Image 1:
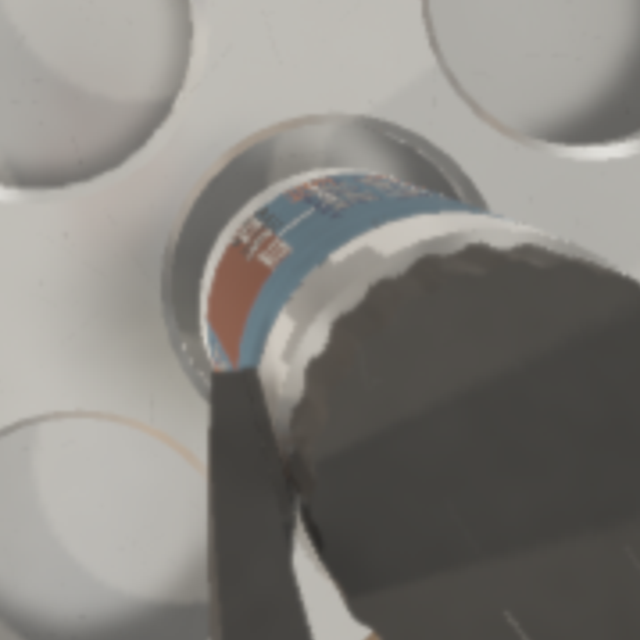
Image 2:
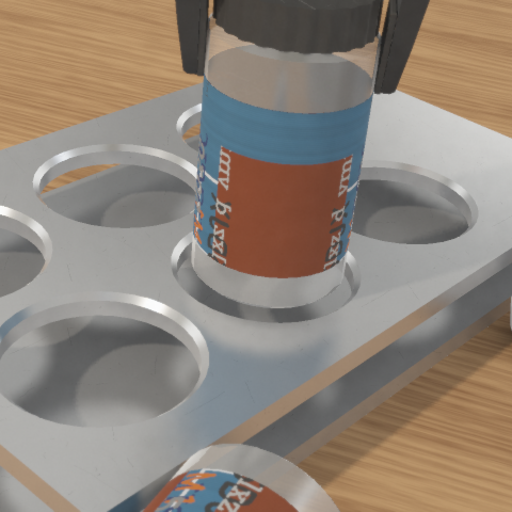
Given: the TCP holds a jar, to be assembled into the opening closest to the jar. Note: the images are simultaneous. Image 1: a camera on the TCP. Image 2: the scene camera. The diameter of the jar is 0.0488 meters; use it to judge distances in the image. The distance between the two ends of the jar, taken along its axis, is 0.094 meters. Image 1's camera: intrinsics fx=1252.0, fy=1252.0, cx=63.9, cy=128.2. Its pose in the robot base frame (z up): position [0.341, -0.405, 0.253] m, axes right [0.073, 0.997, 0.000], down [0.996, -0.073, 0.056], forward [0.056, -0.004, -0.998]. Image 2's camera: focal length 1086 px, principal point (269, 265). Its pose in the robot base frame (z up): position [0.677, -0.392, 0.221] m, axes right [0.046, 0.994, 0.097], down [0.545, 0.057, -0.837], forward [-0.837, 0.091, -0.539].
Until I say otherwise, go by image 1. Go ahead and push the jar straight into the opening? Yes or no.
No. Shift the jar 3.1 mm up in the image. Then guide it straight in.
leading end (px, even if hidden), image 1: (336, 304)
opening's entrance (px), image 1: (333, 285)
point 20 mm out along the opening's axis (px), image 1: (359, 307)
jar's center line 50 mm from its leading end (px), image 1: (416, 376)
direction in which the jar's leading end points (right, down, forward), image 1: [0.00, -0.06, 1.00]
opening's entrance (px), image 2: (266, 266)
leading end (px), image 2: (267, 267)
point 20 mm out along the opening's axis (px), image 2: (272, 212)
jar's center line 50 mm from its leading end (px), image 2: (283, 125)
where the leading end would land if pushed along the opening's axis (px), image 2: (266, 271)
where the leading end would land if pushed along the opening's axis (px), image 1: (334, 302)
